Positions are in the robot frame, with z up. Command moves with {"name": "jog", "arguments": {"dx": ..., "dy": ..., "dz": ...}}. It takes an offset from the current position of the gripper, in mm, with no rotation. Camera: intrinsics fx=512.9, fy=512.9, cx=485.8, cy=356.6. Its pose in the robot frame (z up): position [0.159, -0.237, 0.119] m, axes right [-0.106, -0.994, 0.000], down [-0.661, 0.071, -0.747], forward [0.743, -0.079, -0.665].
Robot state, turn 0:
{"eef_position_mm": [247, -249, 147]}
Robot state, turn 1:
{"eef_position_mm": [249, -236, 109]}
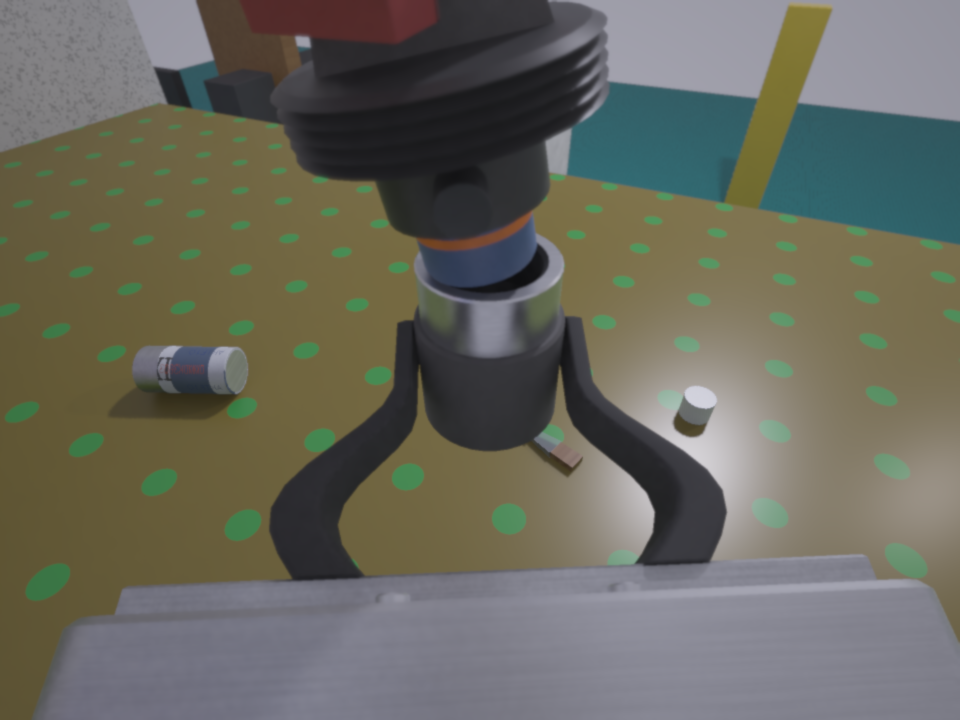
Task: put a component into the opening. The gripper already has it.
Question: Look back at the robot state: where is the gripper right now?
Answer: [249, -236, 109]
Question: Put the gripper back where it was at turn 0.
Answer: {"name": "jog", "arguments": {"dx": -2, "dy": -13, "dz": 38}}
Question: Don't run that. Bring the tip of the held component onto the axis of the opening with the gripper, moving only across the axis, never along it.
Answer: {"name": "jog", "arguments": {"dx": 2, "dy": -2, "dz": 0}}
